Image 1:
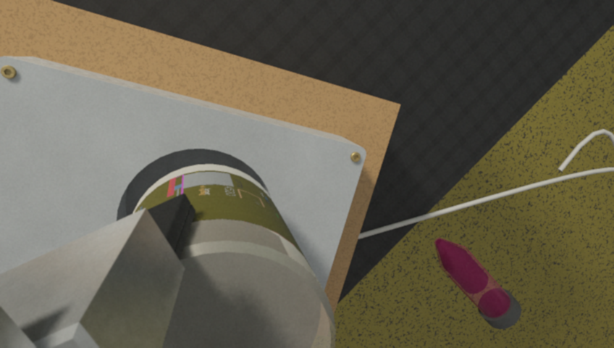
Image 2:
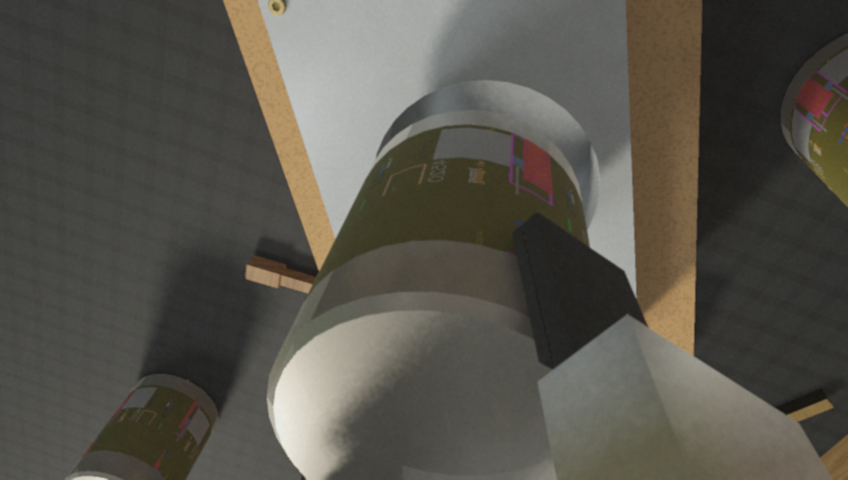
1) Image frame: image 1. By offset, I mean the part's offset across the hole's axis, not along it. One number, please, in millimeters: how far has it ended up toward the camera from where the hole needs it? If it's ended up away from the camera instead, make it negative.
+1 mm
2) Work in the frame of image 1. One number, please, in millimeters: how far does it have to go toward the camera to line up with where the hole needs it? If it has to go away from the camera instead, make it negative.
-1 mm
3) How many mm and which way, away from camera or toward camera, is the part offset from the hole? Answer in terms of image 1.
1 mm toward the camera.
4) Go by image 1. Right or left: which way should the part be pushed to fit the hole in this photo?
It should be pushed to the left.
